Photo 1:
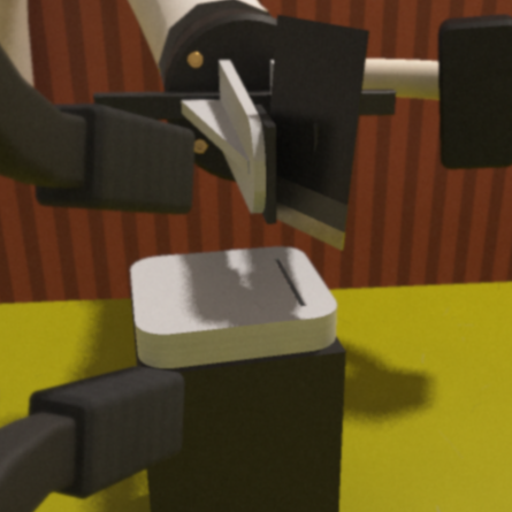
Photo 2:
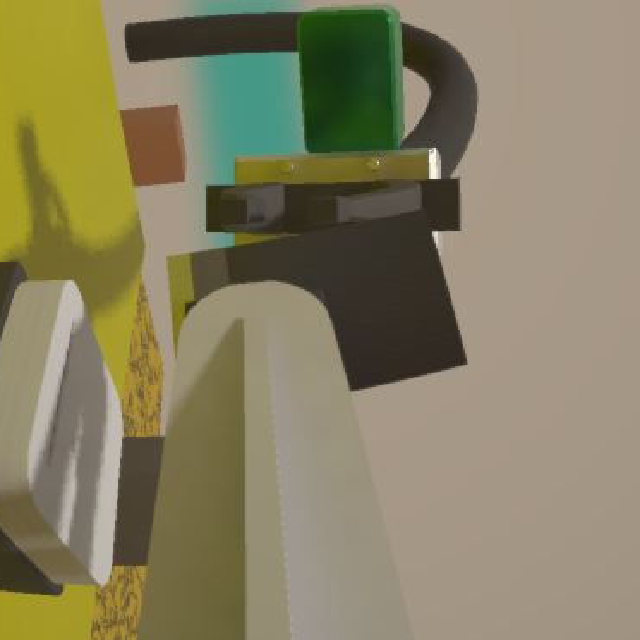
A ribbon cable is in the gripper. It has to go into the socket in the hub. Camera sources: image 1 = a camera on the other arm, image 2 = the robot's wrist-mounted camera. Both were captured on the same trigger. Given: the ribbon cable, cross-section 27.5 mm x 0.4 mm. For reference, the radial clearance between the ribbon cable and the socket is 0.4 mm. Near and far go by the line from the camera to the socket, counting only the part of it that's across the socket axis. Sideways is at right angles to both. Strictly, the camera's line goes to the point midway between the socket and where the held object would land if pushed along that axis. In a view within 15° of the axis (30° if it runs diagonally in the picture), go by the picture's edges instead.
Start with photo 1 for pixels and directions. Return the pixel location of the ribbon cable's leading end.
(300, 229)
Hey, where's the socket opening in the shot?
(289, 280)
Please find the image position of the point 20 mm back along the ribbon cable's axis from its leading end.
(308, 141)
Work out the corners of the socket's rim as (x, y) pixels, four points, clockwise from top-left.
(274, 258), (279, 258), (306, 305), (301, 305)
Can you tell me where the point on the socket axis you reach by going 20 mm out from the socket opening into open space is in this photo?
(289, 203)
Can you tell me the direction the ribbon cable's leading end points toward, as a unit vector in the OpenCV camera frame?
[-0.10, 0.92, 0.38]
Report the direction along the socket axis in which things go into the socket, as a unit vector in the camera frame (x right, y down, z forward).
[-0.02, 0.91, 0.40]
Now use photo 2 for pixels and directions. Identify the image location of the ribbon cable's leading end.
(173, 334)
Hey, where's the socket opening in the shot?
(62, 387)
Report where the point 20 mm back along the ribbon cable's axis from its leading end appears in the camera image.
(297, 315)
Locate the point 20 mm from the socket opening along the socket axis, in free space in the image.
(191, 382)
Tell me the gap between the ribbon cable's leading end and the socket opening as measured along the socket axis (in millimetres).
17.0
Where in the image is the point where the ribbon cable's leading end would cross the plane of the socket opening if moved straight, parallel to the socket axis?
(71, 339)
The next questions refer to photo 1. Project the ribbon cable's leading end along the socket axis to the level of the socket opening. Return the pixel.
(299, 297)
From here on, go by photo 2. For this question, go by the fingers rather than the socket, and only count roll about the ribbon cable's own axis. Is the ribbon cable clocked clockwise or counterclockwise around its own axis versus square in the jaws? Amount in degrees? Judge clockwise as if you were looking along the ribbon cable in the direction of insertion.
30° counterclockwise
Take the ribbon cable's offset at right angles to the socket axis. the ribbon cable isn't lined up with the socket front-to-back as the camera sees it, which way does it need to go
forward, toward the camera
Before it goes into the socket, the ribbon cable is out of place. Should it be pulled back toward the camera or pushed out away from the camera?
Pulled back
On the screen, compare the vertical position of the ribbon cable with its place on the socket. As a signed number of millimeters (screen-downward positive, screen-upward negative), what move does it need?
+7.8 mm
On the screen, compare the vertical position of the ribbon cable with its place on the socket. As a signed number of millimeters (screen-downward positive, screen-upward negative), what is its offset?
-7.8 mm
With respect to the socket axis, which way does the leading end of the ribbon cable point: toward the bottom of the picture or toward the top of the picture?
down
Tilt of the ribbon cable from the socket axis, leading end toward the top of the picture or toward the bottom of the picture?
down
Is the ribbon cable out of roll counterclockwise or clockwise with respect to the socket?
counterclockwise
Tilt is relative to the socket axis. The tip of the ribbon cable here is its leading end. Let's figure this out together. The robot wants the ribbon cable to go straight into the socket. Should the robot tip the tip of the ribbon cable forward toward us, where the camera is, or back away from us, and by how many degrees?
Forward toward us, 4 degrees.
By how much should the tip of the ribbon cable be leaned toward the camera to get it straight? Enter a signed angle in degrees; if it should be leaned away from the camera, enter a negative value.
4°
